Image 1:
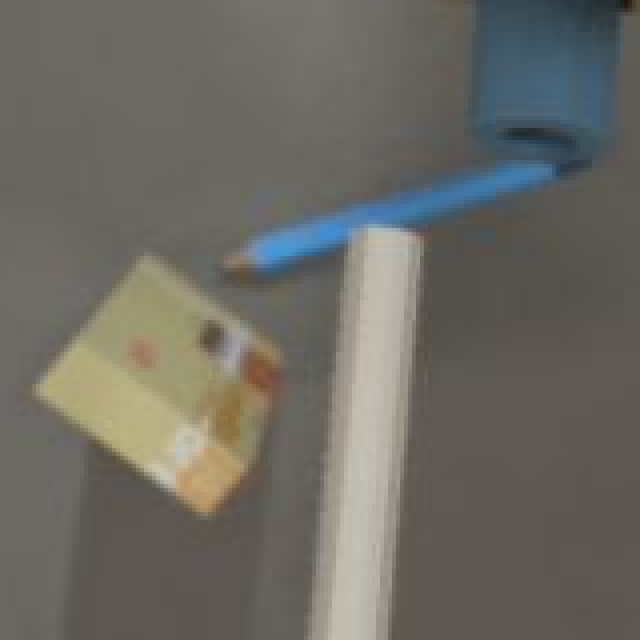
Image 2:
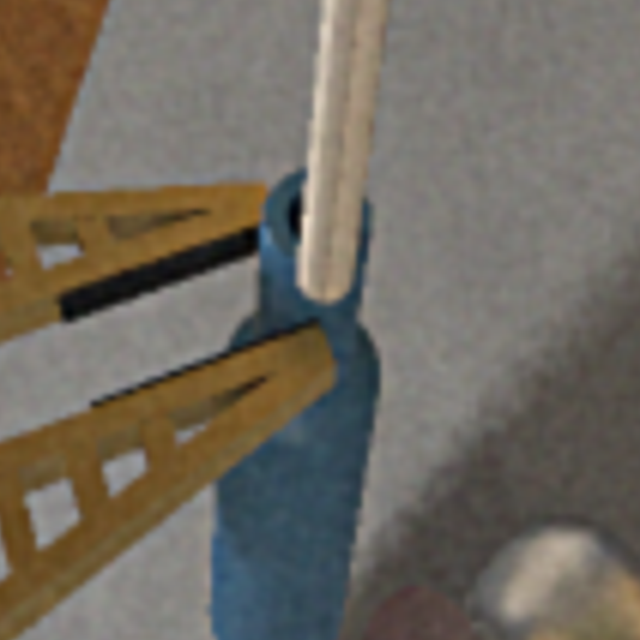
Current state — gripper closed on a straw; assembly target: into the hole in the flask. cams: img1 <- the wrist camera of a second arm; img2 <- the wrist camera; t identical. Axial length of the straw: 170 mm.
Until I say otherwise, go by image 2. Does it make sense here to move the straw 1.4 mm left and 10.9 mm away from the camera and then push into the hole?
Yes. It's already straight, so go ahead.
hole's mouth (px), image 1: (538, 141)
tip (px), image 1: (385, 236)
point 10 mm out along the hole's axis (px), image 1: (528, 270)
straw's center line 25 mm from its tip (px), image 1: (352, 590)
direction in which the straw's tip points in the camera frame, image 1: [0.07, -0.98, 0.18]
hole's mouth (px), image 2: (317, 216)
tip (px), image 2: (325, 275)
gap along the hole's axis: 9.2 mm
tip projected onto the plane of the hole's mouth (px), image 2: (320, 320)
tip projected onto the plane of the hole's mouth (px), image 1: (397, 114)
